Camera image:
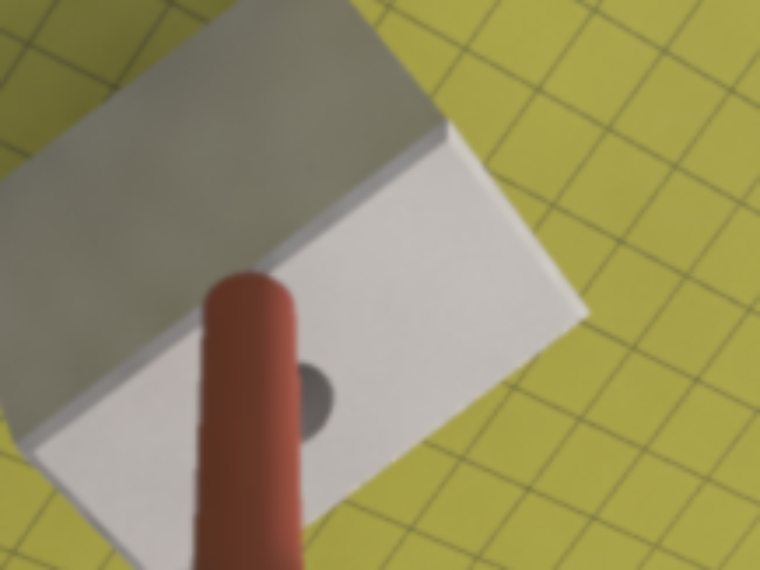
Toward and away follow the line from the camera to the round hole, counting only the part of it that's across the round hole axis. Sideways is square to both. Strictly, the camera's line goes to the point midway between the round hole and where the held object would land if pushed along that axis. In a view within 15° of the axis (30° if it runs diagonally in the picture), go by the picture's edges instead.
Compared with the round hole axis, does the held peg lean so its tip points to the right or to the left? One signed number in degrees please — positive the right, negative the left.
+15.3
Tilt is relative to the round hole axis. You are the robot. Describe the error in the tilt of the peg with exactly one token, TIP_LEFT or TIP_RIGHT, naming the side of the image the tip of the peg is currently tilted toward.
TIP_RIGHT
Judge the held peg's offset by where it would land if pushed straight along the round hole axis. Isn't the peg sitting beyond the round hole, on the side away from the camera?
No
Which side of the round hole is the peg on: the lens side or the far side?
the lens side
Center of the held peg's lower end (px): (249, 312)
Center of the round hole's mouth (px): (284, 407)
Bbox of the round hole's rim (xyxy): [233, 361, 334, 451]
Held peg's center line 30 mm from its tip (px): (247, 563)
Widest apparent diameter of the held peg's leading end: 95 px
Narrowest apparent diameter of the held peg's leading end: 80 px
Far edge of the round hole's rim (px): (304, 443)
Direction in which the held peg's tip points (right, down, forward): [0.00, -0.43, 0.90]
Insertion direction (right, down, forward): [-0.29, -0.41, 0.87]
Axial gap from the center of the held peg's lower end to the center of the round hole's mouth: 7 mm
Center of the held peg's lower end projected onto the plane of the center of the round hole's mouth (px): (224, 269)
